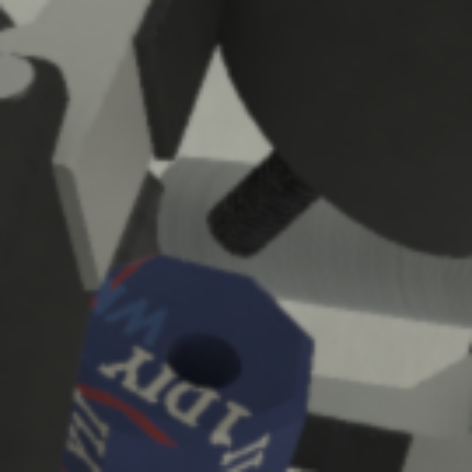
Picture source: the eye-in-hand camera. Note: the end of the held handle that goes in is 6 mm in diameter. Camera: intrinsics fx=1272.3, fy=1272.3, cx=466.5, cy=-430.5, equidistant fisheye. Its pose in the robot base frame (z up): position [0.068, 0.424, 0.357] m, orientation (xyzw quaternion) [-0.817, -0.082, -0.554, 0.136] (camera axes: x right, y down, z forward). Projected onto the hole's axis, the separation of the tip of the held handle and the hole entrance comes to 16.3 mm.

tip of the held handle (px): x=232, y=232
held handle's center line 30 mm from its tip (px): x=448, y=28
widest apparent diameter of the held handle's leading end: 64 px
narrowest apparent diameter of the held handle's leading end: 38 px
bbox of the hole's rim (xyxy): [166, 332, 241, 389]
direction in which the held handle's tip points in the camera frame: [-0.65, 0.75, 0.15]
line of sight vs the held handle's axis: 52°
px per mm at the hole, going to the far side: 7.5
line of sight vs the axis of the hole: 40°
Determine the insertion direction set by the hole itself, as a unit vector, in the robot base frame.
[0.36, -0.82, -0.45]
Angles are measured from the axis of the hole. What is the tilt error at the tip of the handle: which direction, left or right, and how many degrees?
Left, 25°
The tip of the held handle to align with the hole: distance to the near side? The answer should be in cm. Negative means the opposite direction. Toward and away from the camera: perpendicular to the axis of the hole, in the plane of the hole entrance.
0.23
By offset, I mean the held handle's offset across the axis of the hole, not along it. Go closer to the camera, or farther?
Closer.
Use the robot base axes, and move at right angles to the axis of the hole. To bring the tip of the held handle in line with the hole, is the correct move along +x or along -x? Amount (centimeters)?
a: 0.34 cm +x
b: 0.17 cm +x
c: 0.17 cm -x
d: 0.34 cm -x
c
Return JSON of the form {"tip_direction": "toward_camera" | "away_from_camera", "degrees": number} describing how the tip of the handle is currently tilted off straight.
{"tip_direction": "toward_camera", "degrees": 2}
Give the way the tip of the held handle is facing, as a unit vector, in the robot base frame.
[0.10, -0.65, -0.75]
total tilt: 25°
